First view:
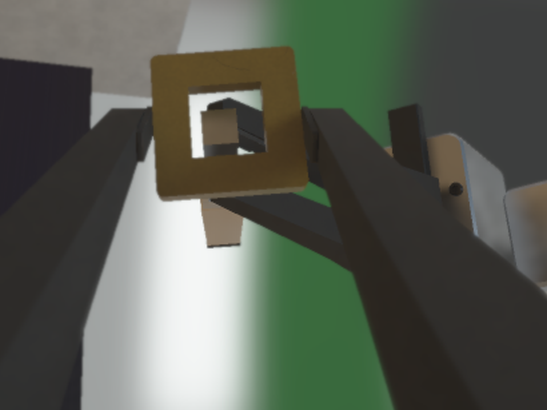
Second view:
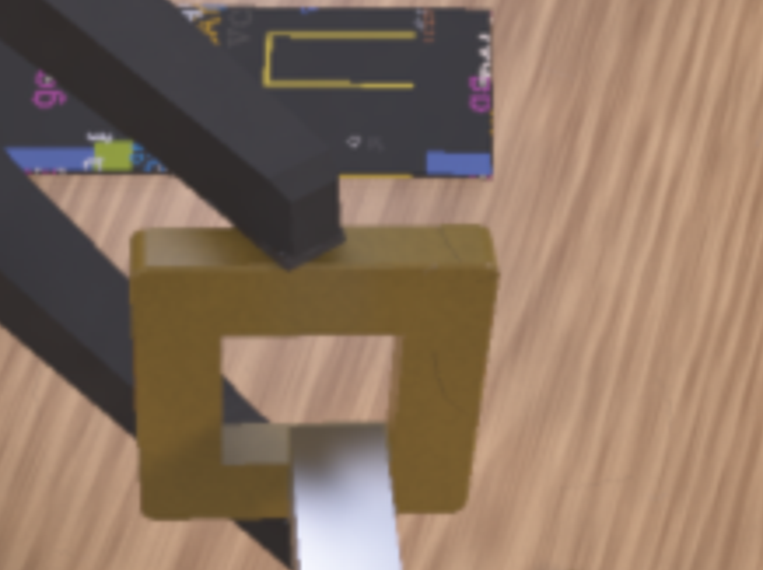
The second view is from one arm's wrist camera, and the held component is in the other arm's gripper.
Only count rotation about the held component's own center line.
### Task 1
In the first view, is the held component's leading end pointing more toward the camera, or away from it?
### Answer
away
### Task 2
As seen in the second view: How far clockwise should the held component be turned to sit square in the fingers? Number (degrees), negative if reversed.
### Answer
-4
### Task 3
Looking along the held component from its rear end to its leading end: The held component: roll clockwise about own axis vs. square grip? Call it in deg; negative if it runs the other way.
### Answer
-4
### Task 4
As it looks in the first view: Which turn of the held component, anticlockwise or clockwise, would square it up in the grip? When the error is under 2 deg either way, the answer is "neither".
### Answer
clockwise
